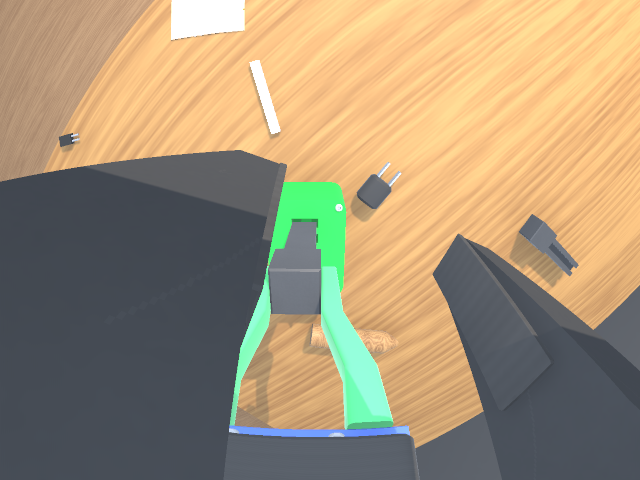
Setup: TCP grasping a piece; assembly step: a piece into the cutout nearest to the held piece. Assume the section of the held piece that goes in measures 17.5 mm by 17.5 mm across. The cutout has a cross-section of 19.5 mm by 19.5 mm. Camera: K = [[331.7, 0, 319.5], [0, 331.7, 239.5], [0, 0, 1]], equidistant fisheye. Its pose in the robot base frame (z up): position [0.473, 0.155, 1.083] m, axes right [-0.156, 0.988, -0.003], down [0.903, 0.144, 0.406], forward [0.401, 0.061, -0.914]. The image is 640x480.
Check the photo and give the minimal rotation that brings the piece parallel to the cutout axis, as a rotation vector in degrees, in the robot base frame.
[-1, 5, 0]
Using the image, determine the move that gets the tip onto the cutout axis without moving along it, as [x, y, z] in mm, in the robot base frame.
[0.9, 0.1, 0.0]
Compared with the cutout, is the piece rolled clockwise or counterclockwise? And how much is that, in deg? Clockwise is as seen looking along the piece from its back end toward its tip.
0 degrees
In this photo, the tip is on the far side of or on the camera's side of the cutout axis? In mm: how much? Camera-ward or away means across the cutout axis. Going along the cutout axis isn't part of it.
0.9 mm to the camera's side
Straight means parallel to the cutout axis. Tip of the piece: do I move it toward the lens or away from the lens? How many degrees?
Toward the lens, 5°
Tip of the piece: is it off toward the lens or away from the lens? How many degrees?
Away from the lens, 5°
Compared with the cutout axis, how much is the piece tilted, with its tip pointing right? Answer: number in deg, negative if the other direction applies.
1
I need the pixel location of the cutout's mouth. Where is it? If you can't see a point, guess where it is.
(304, 231)
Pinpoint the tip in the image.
(304, 233)
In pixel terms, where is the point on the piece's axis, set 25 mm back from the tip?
(302, 244)
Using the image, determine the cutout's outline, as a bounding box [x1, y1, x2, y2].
[291, 218, 318, 243]
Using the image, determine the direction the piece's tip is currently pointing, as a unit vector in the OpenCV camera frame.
[0.01, -0.32, 0.95]
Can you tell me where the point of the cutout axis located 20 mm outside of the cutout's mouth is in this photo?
(303, 242)
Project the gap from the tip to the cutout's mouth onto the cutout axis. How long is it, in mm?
6.3 mm
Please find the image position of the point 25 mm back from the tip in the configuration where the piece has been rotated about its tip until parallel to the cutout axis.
(302, 248)
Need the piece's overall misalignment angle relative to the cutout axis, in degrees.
5
